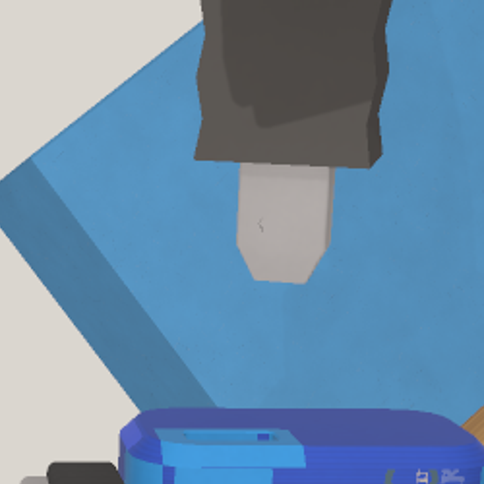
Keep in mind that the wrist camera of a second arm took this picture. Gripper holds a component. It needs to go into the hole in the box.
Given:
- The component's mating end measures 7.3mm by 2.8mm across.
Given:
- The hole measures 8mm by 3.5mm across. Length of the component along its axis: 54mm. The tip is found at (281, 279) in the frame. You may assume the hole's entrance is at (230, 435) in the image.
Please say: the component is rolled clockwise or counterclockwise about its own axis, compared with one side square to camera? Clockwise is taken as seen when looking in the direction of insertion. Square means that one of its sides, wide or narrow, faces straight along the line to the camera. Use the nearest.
clockwise

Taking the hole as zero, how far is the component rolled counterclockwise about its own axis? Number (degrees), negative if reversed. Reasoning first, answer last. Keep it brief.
Across its tip, its midline runs from (255, 277) to (306, 281)
Matched to the hole, that would run from (255, 280) to (306, 278)
So it's rolled about 23° clockwise
So: -23

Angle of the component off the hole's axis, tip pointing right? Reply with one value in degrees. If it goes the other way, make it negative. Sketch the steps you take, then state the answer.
Tip at (281, 279)
20 mm back along its center line: (295, 29)
If it were straight, that would be at (296, 27)
The difference has a component of 1.6 px left
At about 12.92 px/mm, that's 1.6 / 12.92 = 0.1 mm
Its rear end leans asin(0.1 / 20) = 0° that way
So: 0

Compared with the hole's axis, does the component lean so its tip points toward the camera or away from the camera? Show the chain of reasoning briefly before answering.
If it were straight, the component would be seen about 83° from end-on
It's seen about 75° from end-on
Its rear end leans 83 - 75 = 8° toward the camera, so its tip points away from the camera
So: away

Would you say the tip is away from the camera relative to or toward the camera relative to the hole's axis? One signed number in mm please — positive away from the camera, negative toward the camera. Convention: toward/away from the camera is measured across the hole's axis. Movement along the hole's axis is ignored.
-2.9

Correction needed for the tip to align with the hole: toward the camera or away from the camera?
away
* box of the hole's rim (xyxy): [182, 431, 280, 440]
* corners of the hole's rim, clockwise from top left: (182, 431), (272, 431), (280, 440), (188, 439)
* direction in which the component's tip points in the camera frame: [0.03, 0.92, 0.40]
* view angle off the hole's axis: 78°
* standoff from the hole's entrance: 14.1 mm
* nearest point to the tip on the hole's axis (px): (239, 274)
